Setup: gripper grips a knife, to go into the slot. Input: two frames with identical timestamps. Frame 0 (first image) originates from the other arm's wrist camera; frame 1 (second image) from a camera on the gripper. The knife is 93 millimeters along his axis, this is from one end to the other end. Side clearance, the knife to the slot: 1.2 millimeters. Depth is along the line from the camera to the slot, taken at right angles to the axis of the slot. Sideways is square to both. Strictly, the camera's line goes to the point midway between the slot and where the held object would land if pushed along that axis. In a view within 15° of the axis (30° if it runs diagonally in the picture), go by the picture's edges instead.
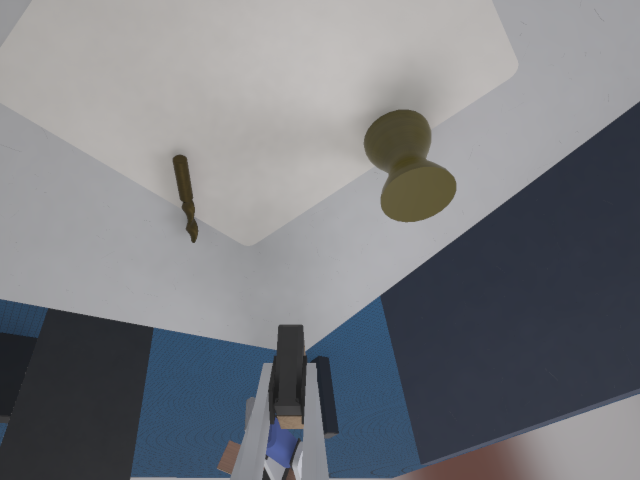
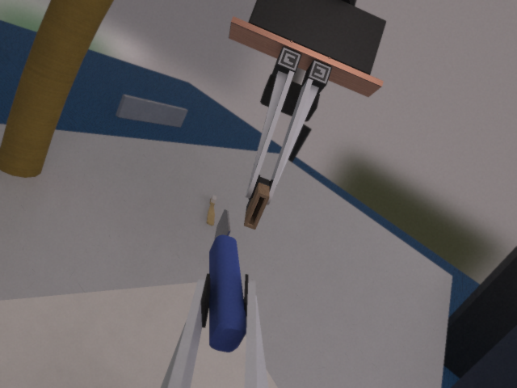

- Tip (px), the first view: (246, 414)
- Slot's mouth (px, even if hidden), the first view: (293, 391)
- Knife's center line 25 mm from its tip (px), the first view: (261, 427)
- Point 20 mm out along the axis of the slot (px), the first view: (295, 405)
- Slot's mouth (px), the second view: (256, 211)
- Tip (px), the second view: (221, 217)
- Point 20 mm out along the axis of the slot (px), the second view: (255, 225)
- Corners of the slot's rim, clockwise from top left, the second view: (260, 197), (264, 199), (252, 225), (248, 223)
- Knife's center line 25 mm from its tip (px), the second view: (222, 240)
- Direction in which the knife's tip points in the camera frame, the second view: [-0.13, -0.45, 0.88]
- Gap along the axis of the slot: 29.2 mm
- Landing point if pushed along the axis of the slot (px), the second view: (226, 198)
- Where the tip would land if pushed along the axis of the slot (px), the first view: (235, 395)

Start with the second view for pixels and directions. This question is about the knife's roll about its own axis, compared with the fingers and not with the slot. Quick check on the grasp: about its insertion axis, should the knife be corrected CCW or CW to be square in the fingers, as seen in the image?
CCW

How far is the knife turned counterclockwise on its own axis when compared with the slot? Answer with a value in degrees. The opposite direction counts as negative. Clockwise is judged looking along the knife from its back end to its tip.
-3

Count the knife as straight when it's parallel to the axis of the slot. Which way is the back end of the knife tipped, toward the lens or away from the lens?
Away from the lens

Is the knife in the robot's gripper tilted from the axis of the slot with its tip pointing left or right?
Left

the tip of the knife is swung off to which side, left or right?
left

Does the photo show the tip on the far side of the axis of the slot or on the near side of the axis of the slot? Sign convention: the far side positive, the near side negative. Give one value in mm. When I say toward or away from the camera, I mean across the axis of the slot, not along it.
-6.2
